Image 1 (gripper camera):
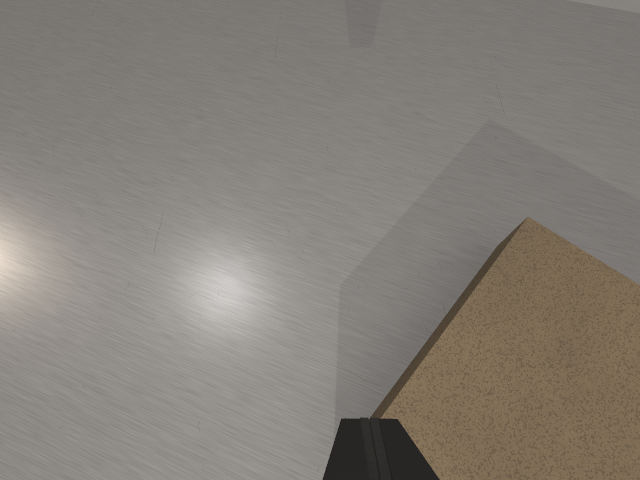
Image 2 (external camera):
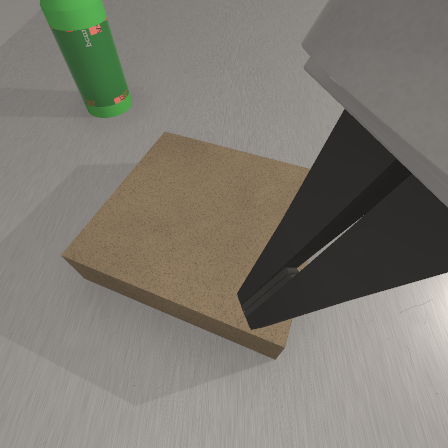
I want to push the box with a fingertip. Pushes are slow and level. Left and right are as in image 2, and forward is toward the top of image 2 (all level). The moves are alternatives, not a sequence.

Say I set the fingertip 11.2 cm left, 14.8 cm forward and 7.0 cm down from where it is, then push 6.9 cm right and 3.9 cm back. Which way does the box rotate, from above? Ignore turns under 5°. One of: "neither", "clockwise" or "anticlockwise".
neither

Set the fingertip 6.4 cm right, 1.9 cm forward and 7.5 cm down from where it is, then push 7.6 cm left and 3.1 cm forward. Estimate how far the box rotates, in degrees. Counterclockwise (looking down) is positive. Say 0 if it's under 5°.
-16

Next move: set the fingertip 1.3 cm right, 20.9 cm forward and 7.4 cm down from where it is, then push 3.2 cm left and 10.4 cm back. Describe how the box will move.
It slides along with almost no turn.
